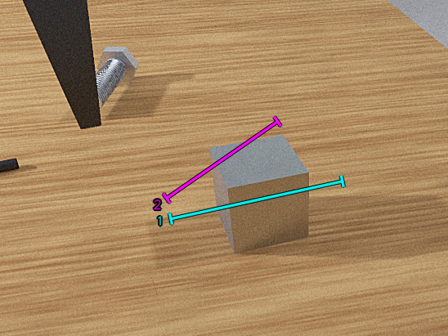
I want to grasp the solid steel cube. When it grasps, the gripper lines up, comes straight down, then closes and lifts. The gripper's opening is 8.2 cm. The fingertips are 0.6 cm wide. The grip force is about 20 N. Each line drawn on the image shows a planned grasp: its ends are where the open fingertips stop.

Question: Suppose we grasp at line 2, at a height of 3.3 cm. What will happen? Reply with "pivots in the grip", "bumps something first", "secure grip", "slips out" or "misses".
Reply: slips out
